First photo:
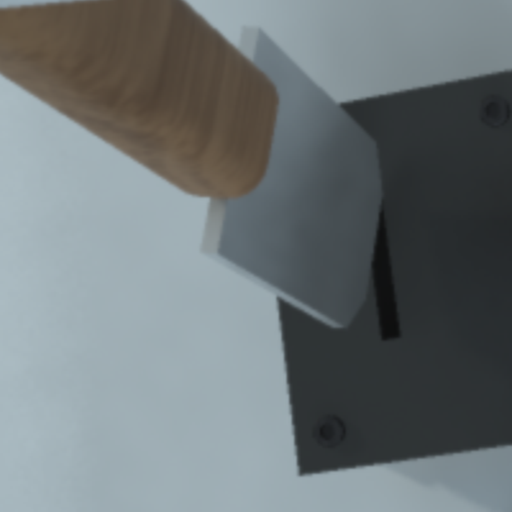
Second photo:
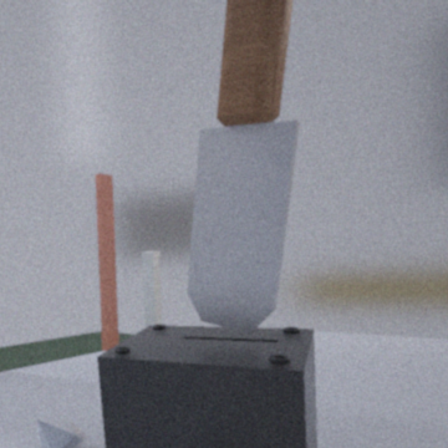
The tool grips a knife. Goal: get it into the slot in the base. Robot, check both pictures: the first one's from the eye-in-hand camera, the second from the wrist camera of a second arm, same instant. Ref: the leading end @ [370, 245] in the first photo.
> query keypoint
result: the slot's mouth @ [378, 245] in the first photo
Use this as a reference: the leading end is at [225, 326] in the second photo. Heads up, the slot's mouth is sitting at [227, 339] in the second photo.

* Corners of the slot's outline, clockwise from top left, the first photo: [356, 155], [375, 151], [401, 337], [381, 340]
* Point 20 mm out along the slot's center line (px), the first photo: [333, 236]
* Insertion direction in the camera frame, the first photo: [0.24, 0.16, 0.96]
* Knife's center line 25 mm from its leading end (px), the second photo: [234, 241]
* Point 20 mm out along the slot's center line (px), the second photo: [224, 271]
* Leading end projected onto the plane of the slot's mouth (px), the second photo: [226, 339]
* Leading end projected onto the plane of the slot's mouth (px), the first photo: [378, 247]
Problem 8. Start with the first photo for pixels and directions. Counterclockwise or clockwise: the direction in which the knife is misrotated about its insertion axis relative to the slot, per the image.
clockwise
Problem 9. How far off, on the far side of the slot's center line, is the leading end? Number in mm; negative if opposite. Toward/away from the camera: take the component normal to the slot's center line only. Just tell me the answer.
-0.1
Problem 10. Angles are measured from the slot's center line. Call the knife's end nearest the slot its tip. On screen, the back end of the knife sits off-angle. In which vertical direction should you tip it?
Down
